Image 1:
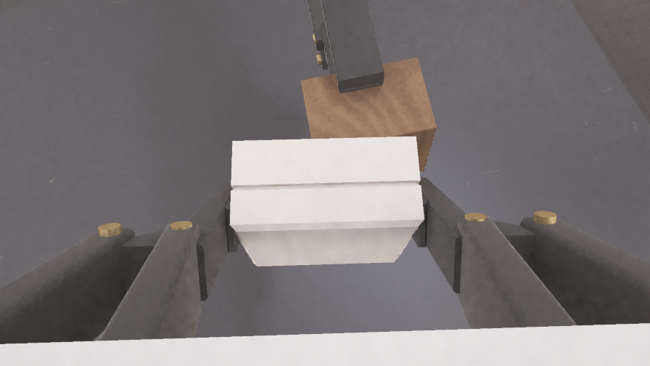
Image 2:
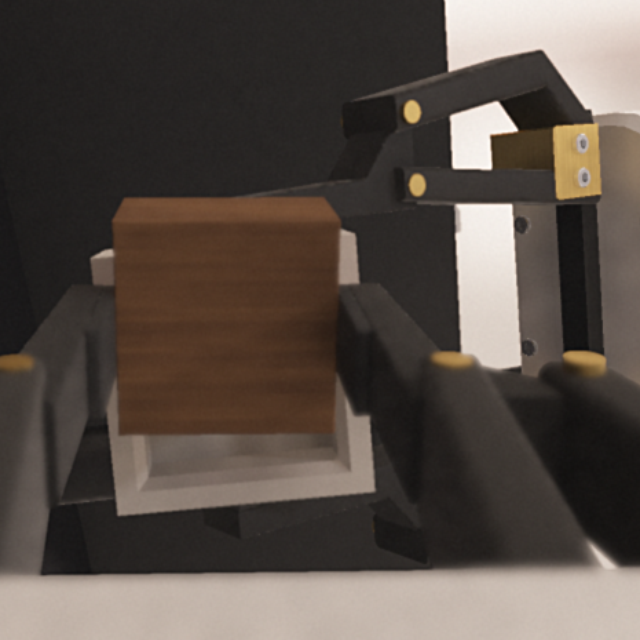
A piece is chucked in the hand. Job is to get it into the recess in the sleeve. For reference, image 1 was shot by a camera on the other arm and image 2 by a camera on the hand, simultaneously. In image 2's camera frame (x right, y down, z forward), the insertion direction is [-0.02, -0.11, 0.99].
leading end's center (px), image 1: x=374, y=162
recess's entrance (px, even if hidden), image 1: x=324, y=171
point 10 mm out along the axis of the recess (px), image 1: x=323, y=141
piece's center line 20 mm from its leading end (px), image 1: x=361, y=105
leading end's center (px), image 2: x=224, y=293
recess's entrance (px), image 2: x=235, y=376
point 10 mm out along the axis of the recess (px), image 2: x=235, y=388
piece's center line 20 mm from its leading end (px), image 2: x=226, y=325
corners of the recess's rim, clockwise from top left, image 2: x=127, y=288, x=324, y=270, x=339, y=462, x=147, y=480
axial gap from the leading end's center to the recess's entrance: 3 mm
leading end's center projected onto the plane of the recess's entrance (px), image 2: x=224, y=292
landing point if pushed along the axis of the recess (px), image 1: x=375, y=171
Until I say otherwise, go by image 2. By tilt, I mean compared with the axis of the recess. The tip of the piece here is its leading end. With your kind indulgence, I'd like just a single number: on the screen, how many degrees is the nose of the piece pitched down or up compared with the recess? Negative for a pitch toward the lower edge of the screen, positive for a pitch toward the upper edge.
+8°
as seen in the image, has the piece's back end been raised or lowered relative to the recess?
it's been lowered.
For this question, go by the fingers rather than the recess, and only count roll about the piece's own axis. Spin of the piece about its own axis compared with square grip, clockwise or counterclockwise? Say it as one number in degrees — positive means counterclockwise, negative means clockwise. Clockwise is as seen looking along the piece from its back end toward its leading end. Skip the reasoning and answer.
0
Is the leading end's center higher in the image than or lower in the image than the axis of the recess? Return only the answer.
higher
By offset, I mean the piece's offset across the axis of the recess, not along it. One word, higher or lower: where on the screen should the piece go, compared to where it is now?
lower
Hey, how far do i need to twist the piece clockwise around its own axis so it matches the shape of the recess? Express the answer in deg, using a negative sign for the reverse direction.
-5
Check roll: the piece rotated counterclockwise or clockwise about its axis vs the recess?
clockwise
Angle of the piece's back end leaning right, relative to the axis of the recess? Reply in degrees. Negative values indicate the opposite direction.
1
